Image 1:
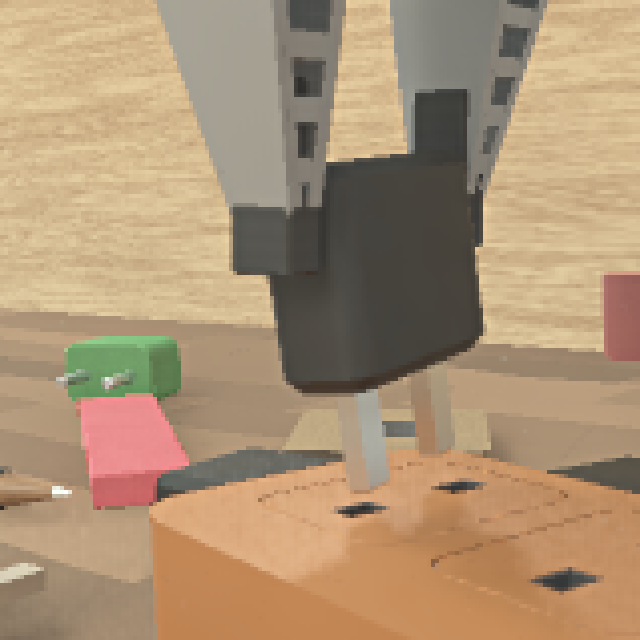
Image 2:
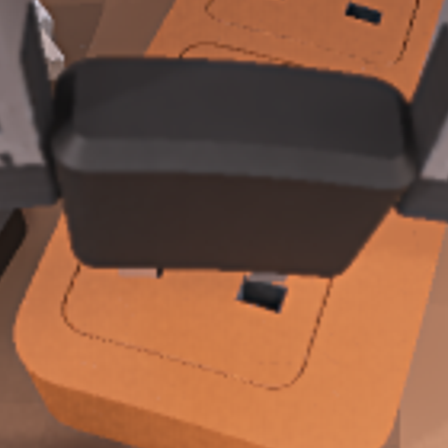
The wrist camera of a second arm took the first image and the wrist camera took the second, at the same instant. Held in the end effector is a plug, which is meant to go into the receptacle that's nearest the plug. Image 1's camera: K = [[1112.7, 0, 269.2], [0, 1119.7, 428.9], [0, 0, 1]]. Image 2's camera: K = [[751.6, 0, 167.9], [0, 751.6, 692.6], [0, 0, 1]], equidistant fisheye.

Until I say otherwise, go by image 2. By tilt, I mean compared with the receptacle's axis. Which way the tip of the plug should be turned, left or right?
It should be turned to the right.

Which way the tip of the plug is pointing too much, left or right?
It points too much to the left.

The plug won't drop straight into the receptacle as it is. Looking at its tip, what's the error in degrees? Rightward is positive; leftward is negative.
-4°

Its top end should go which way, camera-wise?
Away from the camera.

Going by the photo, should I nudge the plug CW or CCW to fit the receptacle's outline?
Nudge it 18° CW.

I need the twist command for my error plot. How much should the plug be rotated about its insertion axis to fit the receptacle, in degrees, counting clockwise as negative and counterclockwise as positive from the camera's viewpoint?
-18°

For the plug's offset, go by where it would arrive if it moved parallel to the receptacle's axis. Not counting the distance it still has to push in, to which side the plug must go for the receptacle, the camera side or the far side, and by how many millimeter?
To the far side, 1.3 mm.

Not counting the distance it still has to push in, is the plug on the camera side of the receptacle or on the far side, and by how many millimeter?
On the camera side, 1.3 mm.

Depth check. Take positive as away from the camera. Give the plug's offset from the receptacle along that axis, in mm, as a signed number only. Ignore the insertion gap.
-1.3
